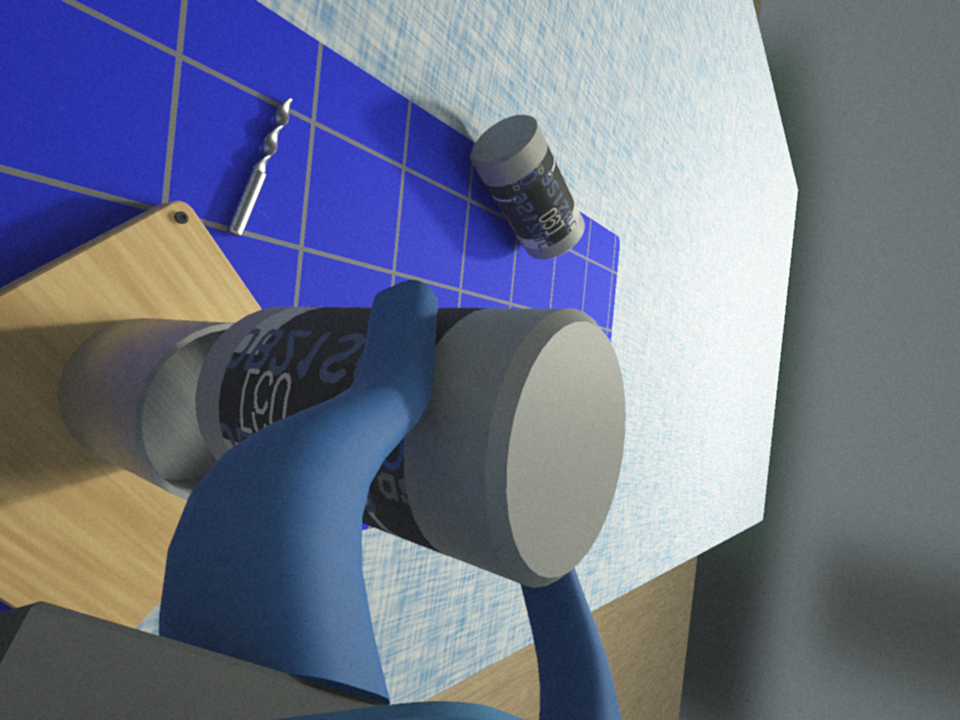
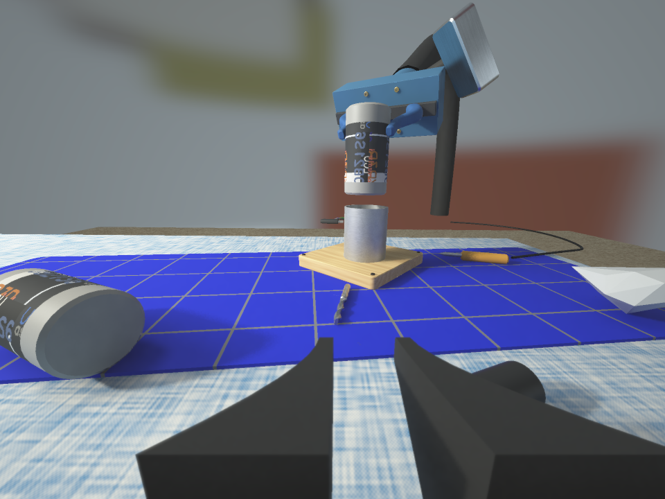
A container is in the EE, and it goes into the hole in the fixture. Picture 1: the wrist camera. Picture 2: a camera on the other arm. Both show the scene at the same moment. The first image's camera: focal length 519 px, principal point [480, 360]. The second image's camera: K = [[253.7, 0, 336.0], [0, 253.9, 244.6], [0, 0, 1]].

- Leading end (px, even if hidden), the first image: [281, 393]
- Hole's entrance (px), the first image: [236, 413]
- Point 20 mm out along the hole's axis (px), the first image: [279, 424]
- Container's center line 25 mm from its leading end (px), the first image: [344, 404]
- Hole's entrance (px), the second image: [366, 206]
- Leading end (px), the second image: [365, 194]
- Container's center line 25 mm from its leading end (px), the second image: [366, 169]
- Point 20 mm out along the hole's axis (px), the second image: [367, 188]
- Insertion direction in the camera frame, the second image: [-0.01, 0.97, 0.25]
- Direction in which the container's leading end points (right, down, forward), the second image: [-0.01, 0.97, 0.25]
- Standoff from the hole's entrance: 14.0 mm
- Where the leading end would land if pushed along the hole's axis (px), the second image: [364, 207]
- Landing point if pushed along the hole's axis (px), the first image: [251, 387]
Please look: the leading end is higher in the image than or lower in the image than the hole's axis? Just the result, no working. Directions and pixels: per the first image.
Higher
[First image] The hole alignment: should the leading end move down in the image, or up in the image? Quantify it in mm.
Down, 7.6 mm
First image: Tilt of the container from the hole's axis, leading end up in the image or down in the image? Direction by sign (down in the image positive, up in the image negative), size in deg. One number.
0
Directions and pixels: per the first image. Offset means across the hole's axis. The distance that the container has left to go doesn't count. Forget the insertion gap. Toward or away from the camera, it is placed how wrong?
Too far away from the camera
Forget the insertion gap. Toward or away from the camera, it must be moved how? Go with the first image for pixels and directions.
Toward the camera
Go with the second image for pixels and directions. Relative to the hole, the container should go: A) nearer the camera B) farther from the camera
B
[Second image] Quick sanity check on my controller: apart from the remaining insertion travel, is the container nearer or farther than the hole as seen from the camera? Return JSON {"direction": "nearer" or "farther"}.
{"direction": "nearer"}
